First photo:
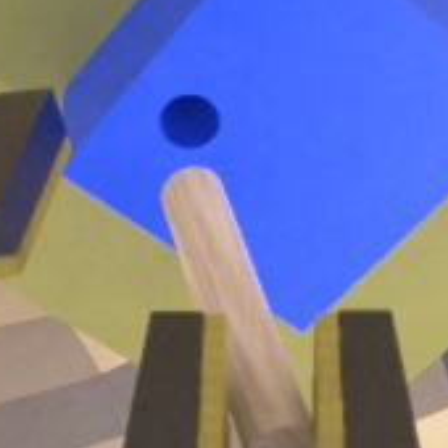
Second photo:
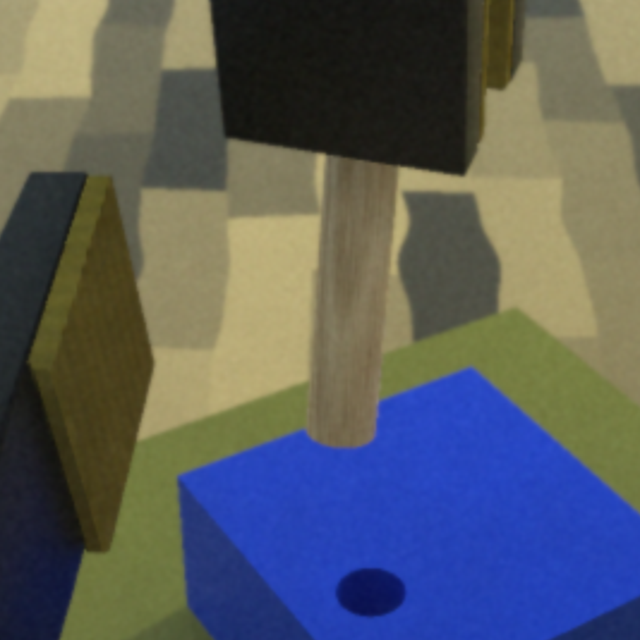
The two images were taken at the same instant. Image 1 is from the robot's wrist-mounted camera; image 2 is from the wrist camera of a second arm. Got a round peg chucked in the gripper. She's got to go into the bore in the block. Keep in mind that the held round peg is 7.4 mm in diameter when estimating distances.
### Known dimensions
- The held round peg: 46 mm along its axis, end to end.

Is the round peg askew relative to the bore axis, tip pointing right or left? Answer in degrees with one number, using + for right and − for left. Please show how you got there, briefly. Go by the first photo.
Tip at (191, 193)
30 mm back along its center line: (248, 352)
If it were straight, that would be at (196, 354)
The difference has a component of 51.2 px right
At about 9.6 px/mm, that's 51.2 / 9.6 = 5.3 mm
Its back end leans asin(5.3 / 30) = 10° that way, so its tip points left
So: -10
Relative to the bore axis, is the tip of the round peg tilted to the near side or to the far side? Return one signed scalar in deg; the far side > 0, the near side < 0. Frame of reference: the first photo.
-1
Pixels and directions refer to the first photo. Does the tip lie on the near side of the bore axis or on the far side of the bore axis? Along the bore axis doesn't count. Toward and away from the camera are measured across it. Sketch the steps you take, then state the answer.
The first photo: tip at (191, 193), bore at (189, 121)
The second photo: tip at (340, 431), bore at (370, 592)
Let g be the gap along the axis, d the offset away from the first photo's camera, and s the offset to the right in the first photo
s ≈ 0.0 mm
In the first photo it looks 8.3 mm out along the axis: 0.51 g + 0.86 d = 8.3
In the second photo it looks 17.0 mm out along the axis: 0.72 g - 0.2 d + 0.66 s = 17.0
Solving: g = 22.6 mm, d = -3.7 mm
So: near side
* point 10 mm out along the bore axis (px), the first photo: (190, 163)
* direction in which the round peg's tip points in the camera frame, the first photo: [-0.21, -0.69, 0.69]
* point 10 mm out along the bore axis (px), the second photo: (371, 526)
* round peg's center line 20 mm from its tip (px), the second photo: (354, 258)
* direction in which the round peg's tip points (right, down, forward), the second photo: [-0.11, 0.89, 0.44]
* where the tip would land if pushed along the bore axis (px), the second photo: (340, 585)
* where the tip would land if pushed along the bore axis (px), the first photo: (188, 97)
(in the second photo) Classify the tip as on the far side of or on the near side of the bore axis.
far side
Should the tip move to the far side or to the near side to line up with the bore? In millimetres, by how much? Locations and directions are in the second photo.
1.1 mm to the near side
